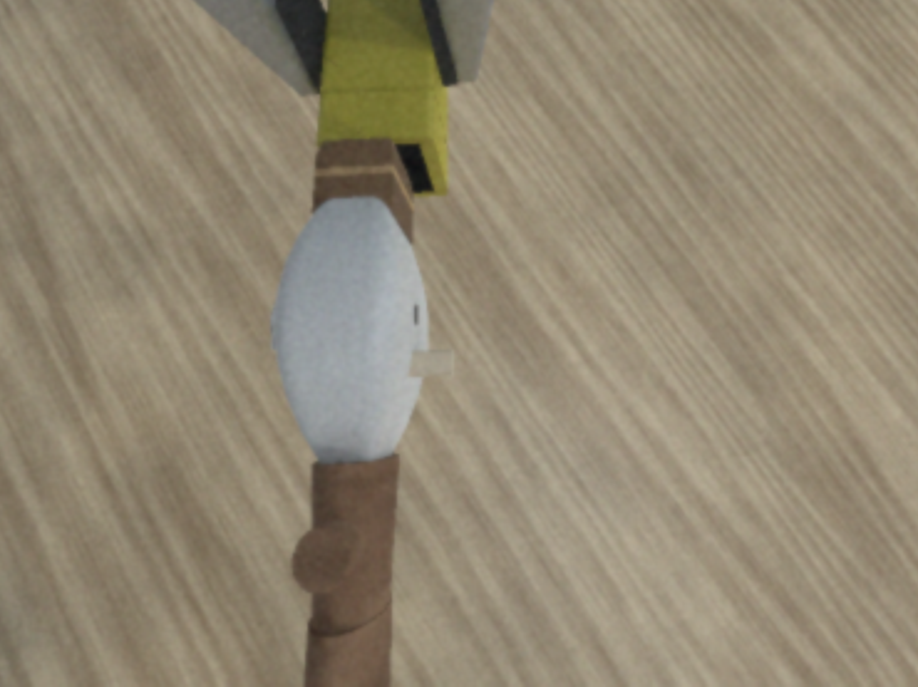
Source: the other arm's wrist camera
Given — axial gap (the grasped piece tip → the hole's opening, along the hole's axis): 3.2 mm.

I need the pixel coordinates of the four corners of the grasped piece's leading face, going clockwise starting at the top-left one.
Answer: [323, 140], [390, 137], [408, 177], [351, 179]
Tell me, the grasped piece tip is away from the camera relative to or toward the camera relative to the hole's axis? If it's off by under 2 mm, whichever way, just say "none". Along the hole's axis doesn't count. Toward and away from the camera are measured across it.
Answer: Toward
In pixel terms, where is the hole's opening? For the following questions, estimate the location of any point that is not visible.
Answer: [388, 171]
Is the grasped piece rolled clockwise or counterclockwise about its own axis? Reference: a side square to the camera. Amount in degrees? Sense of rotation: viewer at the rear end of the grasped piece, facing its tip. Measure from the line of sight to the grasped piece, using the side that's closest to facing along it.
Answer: Counterclockwise, 11°
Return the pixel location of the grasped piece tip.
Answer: [369, 160]
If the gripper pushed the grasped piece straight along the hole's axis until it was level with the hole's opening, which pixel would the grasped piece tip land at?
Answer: [370, 136]
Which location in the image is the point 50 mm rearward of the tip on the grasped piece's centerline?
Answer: [351, 649]
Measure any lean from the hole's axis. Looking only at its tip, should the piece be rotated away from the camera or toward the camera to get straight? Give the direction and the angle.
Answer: Away from the camera, 2°
